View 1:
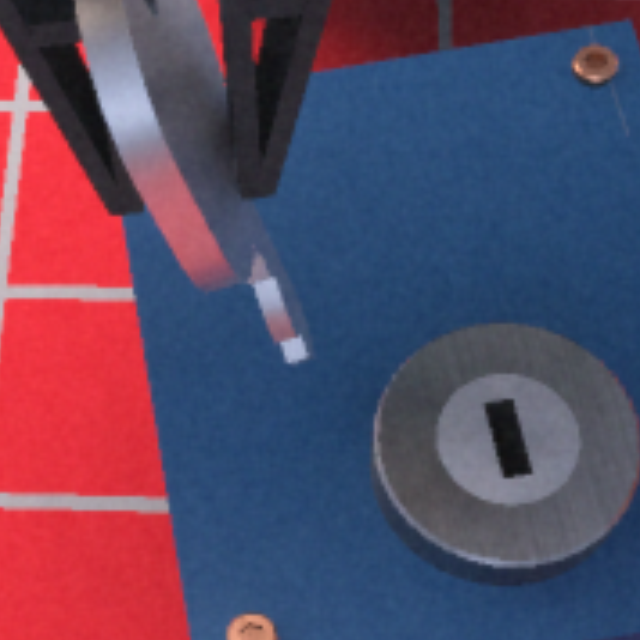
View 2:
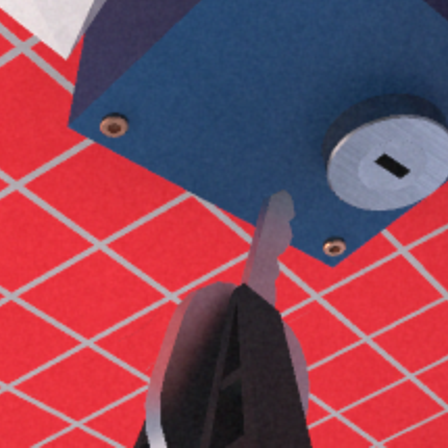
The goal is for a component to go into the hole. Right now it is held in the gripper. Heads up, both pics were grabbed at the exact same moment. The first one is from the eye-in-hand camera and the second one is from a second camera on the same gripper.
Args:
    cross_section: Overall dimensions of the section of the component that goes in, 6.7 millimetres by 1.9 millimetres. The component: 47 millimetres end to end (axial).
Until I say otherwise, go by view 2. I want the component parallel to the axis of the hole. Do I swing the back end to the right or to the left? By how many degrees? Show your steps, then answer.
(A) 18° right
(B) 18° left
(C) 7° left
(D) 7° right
Leading end at [283, 194]
10 mm back along its center line: [271, 243]
If it were straight, that would be at [290, 241]
The difference has a component of 18.7 px to the left
At about 6.04 px/mm, that's 18.7 / 6.04 = 3.1 mm
Its back end leans asin(3.1 / 10) = 18° that way, so its leading end points to the right
Answer: A
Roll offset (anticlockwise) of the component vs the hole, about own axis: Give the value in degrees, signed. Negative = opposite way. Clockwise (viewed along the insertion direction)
-3
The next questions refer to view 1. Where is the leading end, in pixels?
[303, 352]
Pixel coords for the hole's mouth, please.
[507, 438]
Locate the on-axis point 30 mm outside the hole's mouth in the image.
[575, 259]
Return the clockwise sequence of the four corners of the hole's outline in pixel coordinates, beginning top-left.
[483, 403], [512, 398], [533, 474], [503, 479]
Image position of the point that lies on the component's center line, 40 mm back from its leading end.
[137, 18]
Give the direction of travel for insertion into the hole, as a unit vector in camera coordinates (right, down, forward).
[0.04, 0.34, 0.94]
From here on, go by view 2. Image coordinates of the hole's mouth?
[392, 166]
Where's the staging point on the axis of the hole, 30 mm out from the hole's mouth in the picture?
[439, 320]
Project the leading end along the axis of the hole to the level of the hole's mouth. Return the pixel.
[283, 191]
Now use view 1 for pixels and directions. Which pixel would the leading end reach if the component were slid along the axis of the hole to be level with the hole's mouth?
[303, 355]
